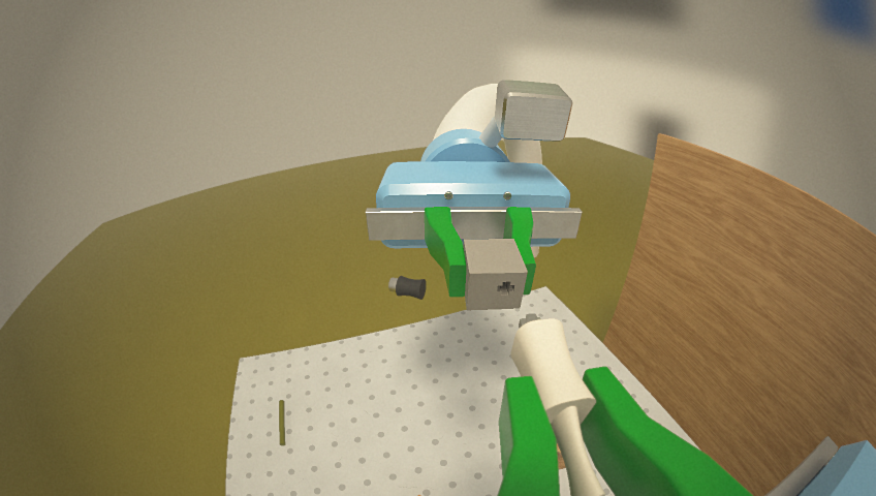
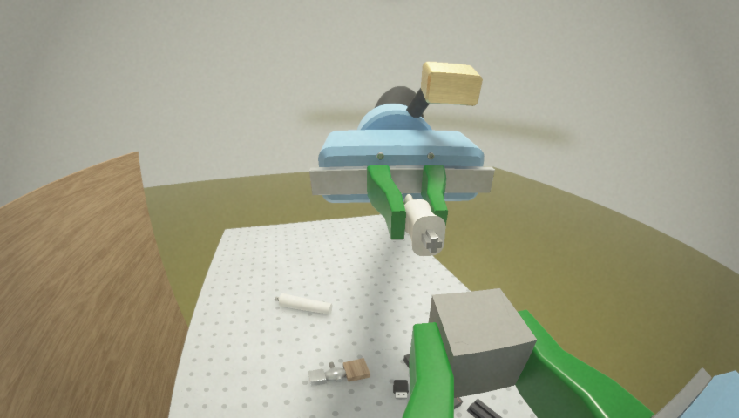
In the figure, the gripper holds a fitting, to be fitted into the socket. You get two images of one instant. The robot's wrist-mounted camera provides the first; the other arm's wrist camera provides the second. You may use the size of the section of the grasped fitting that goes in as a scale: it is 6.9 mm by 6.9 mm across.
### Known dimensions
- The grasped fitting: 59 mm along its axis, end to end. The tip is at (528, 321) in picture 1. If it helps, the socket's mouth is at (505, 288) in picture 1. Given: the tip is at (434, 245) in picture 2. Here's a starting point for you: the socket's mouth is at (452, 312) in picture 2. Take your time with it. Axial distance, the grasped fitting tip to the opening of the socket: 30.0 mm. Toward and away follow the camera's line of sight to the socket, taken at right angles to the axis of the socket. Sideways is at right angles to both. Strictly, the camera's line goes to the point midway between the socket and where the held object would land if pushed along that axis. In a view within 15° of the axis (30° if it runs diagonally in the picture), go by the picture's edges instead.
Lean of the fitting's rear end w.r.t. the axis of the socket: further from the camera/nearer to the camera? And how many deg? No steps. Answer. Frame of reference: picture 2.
1° nearer
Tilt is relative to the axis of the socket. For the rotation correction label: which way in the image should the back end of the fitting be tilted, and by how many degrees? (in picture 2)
Right, 2°
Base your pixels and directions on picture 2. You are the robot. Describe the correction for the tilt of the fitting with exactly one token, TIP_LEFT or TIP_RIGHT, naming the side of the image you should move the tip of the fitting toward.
TIP_LEFT
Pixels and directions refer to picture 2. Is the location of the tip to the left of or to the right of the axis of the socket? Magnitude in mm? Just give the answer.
5 mm right
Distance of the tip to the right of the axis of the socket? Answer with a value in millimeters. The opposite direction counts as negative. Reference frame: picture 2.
5
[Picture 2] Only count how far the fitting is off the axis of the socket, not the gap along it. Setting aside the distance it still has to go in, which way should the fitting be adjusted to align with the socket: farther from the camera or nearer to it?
Farther
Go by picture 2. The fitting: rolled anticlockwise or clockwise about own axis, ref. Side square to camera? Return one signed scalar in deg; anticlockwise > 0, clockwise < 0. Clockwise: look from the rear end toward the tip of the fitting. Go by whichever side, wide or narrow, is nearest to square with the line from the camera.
33
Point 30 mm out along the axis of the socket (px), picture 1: (521, 343)
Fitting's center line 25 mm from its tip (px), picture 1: (551, 385)
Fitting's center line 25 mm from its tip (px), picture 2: (420, 224)
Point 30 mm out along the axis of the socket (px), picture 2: (433, 268)
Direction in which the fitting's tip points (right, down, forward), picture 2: [0.04, 0.30, -0.95]
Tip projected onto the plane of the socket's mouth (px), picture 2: (455, 285)
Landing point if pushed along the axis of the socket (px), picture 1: (510, 266)
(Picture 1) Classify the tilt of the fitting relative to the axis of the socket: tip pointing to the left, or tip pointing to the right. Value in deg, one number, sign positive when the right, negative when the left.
-2
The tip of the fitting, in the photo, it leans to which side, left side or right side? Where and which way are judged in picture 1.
left
